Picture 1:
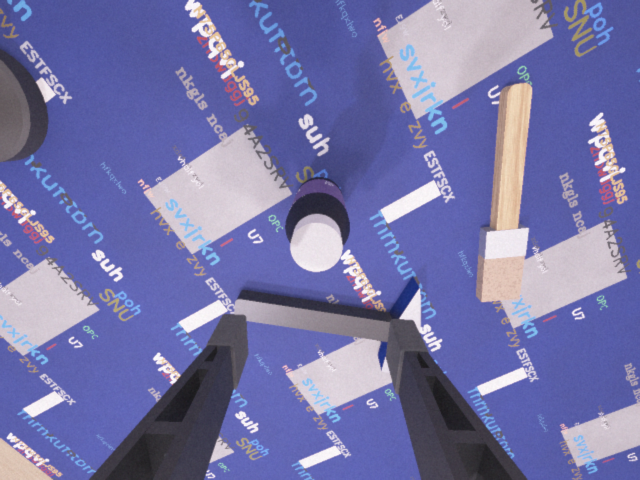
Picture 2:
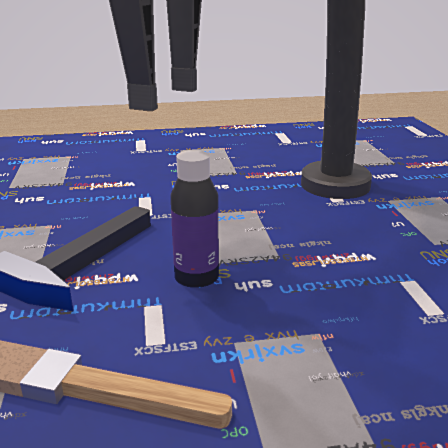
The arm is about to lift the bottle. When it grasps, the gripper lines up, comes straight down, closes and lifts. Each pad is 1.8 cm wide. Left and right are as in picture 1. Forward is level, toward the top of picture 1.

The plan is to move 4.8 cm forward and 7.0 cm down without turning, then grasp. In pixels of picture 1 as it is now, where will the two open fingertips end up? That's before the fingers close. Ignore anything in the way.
(268, 191) and (369, 194)

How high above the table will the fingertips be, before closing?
9.5 cm

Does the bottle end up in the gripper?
No

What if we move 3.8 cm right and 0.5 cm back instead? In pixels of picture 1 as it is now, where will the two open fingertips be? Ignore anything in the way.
(337, 346) and (476, 350)

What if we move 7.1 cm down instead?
(273, 265) and (366, 268)
